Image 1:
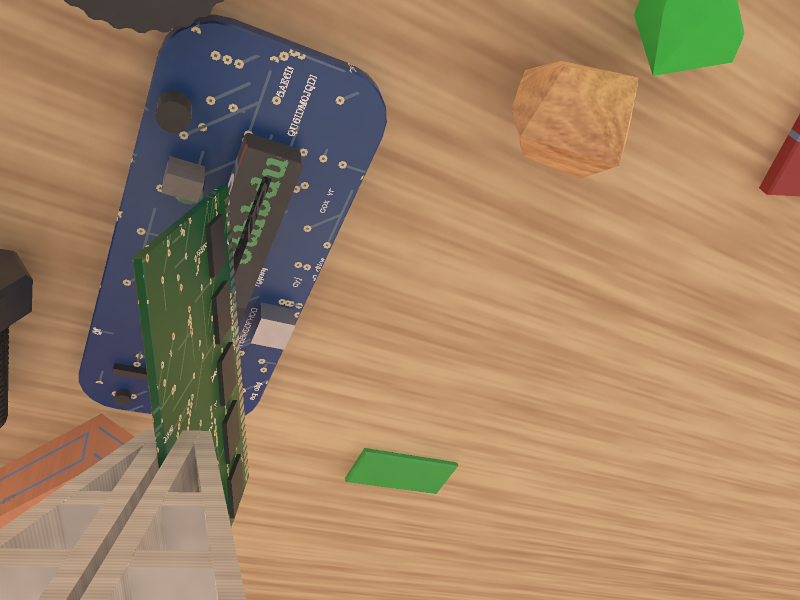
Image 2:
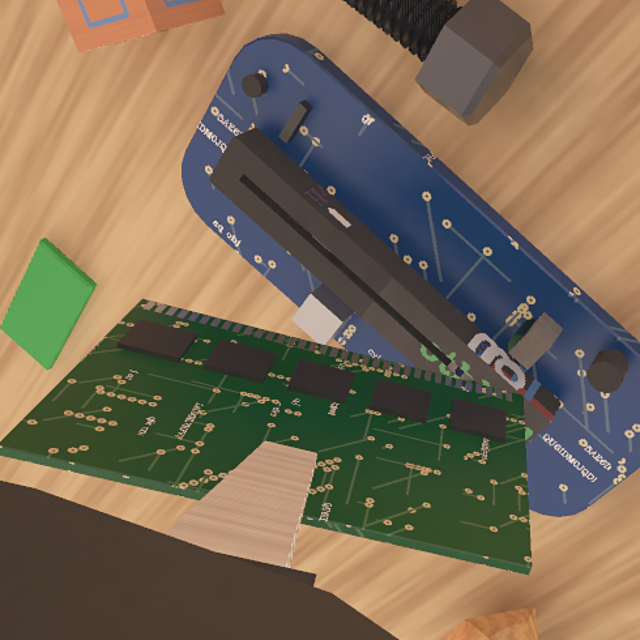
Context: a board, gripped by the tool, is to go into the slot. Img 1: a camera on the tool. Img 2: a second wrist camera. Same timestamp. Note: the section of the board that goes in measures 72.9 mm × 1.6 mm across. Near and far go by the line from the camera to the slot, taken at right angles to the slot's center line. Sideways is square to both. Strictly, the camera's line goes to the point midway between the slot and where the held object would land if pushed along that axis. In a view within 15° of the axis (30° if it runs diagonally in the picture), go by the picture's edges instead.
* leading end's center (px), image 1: (236, 342)
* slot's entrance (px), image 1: (220, 301)
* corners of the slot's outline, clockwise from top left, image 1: (261, 180), (270, 183), (188, 397), (180, 396)
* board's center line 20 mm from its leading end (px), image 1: (214, 383)
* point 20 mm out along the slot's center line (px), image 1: (219, 358)
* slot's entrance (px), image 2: (378, 300)
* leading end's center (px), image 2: (337, 351)
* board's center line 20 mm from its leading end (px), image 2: (317, 402)
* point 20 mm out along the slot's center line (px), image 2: (326, 346)
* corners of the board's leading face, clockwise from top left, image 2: (151, 300), (515, 392), (513, 399), (150, 308)
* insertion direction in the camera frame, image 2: [0.34, -0.44, 0.83]
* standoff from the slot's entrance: 15.5 mm
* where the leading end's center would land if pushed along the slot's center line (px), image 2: (376, 315)
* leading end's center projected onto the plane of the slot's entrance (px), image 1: (236, 299)
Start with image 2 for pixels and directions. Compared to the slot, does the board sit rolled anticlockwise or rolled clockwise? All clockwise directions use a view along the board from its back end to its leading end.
anticlockwise
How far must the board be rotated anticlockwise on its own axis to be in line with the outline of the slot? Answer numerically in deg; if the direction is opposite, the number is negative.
-22
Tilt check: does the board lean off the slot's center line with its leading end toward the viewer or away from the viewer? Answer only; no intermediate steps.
away
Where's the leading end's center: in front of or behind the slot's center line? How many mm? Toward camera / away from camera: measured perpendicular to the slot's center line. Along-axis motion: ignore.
3.1 mm behind
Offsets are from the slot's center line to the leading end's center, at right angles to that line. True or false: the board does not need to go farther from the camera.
True
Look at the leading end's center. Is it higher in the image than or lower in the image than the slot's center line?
lower
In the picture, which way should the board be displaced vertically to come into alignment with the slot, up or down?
Up
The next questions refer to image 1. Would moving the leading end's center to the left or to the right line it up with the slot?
left
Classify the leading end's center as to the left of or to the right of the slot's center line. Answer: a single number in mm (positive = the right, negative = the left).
3.7
